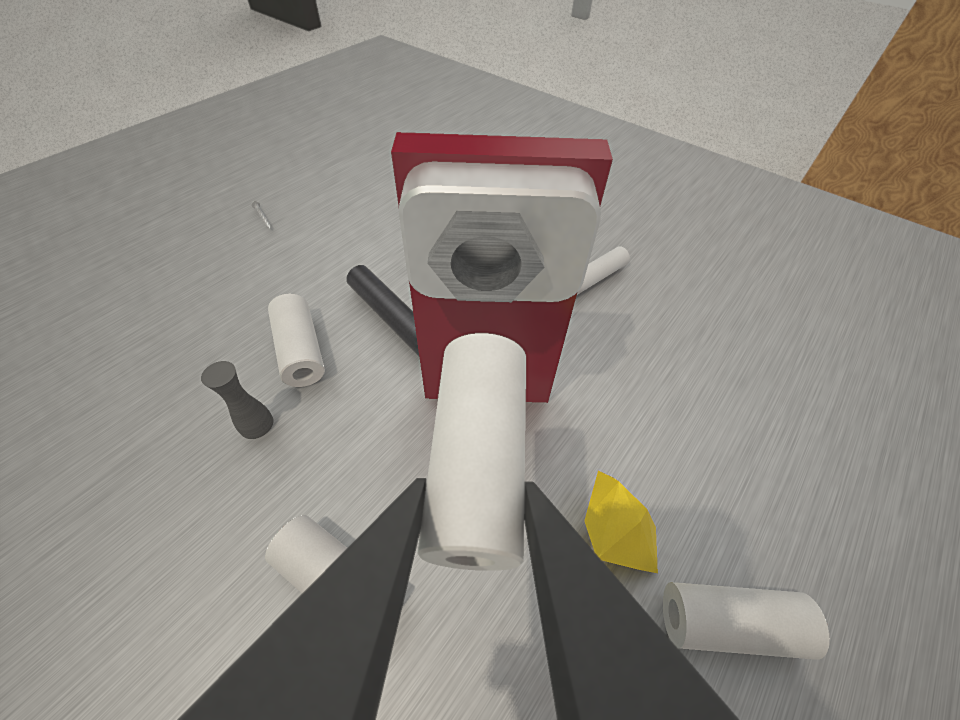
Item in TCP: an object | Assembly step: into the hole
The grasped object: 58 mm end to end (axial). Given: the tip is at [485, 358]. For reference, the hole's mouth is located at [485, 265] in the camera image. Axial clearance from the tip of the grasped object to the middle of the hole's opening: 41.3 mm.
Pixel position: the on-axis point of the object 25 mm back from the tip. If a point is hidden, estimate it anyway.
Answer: [479, 432]

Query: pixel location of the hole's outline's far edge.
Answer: [485, 291]

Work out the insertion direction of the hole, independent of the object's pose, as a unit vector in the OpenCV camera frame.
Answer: [0.03, -0.80, 0.61]

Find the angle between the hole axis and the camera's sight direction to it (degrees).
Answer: 41

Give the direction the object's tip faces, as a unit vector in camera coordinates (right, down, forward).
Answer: [0.07, -0.83, 0.56]

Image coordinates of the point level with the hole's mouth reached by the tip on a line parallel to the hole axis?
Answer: [487, 268]

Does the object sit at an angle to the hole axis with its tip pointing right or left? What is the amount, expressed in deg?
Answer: 2° right

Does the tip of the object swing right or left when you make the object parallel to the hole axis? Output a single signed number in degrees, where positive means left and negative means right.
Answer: 2

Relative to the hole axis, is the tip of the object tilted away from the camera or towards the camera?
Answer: Towards

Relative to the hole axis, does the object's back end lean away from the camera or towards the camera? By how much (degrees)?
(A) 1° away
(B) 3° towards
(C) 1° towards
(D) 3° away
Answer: D

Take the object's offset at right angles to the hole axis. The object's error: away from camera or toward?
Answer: Away from the camera.

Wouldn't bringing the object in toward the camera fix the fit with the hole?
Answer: Yes
